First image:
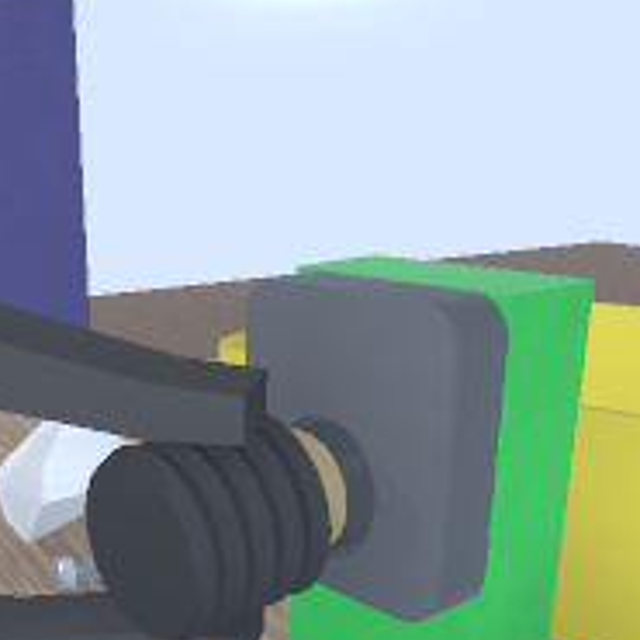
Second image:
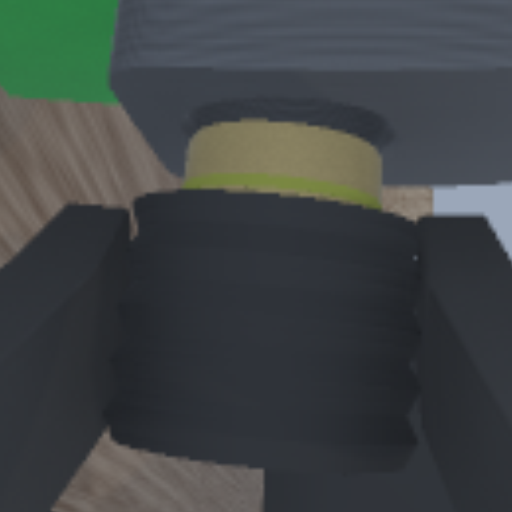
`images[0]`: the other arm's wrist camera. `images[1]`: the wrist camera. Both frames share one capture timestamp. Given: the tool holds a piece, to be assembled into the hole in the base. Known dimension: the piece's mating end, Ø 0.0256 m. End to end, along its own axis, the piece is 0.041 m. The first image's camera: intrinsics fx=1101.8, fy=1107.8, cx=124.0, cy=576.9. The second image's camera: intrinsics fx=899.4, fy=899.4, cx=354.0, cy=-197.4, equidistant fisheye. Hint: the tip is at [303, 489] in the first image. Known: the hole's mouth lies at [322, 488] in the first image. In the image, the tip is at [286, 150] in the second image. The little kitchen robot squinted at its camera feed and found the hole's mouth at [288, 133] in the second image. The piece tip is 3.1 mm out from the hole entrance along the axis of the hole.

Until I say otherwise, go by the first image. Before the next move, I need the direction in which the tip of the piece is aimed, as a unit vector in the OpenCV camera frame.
[0.82, -0.31, 0.48]

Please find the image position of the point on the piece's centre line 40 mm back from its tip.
[142, 548]

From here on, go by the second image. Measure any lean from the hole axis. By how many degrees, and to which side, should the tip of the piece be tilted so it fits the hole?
3° to the left

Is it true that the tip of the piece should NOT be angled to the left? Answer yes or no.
no

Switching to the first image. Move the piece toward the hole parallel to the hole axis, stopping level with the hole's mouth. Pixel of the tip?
[314, 485]

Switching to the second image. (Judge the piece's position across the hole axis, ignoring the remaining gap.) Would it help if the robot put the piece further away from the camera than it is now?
Yes

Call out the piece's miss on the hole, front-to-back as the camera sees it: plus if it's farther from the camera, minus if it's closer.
-2 mm

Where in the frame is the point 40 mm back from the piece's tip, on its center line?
[258, 450]

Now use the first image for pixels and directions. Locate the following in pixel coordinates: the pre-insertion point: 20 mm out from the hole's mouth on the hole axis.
[245, 510]

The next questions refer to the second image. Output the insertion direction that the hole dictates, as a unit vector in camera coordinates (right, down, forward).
[0.00, -0.78, 0.62]

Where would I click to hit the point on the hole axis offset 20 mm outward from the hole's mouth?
[283, 276]

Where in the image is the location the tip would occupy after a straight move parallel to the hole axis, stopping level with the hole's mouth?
[286, 128]

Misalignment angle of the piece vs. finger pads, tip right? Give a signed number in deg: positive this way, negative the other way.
3
